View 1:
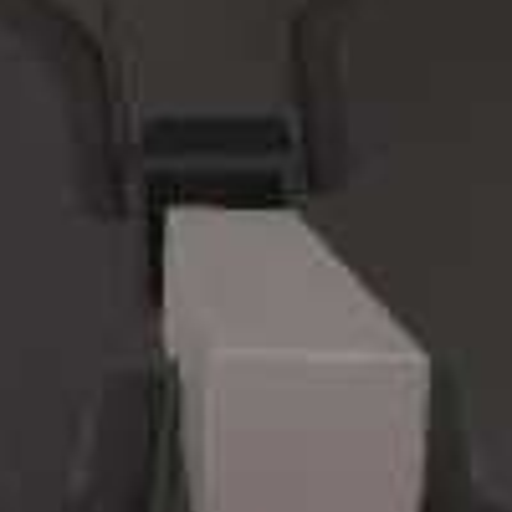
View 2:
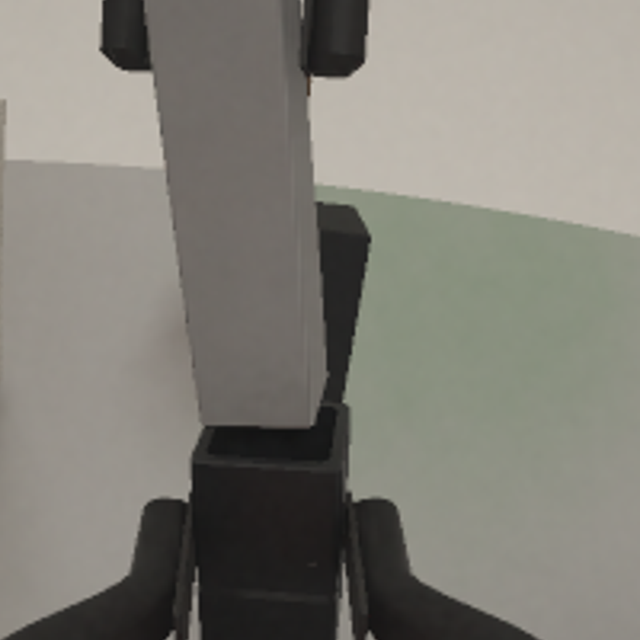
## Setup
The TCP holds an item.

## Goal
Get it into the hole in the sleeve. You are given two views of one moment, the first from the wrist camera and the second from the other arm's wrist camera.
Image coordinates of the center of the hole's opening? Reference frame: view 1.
(215,238)
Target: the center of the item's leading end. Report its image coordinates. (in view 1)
(229,273)
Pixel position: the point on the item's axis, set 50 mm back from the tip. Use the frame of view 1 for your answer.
(275,372)
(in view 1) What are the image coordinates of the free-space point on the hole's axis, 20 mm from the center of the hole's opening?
(214,278)
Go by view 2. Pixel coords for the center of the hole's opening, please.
(274,429)
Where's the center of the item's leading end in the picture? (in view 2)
(266,401)
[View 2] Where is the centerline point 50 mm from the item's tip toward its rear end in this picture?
(229,37)
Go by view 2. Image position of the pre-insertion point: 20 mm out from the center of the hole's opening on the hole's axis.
(274,290)
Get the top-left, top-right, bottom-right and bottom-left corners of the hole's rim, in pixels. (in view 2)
(225,400), (338,407), (329,462), (204,454)
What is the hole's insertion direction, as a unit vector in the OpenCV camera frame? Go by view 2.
[0.00, 0.83, 0.55]
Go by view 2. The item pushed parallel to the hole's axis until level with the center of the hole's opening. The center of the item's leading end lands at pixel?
(266,417)
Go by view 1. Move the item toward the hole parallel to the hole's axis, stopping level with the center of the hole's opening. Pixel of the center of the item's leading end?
(229,268)
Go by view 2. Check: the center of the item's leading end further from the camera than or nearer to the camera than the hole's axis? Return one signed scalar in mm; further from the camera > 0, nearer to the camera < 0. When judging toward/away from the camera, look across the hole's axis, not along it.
3.9
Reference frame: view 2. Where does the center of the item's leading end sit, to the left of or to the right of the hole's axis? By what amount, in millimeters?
left, 1.1 mm
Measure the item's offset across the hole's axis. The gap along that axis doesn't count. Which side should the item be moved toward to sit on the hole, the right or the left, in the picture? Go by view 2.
right
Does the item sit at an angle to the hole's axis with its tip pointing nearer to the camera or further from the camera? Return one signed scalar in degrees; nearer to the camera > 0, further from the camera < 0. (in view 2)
-3
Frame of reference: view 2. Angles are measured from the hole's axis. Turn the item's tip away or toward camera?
toward
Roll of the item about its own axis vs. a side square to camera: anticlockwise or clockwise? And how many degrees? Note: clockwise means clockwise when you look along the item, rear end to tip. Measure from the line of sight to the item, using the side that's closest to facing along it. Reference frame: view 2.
clockwise, 13°
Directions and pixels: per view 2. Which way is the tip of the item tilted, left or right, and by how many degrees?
Right, 5 degrees
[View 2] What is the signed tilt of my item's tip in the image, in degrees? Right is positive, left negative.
5°
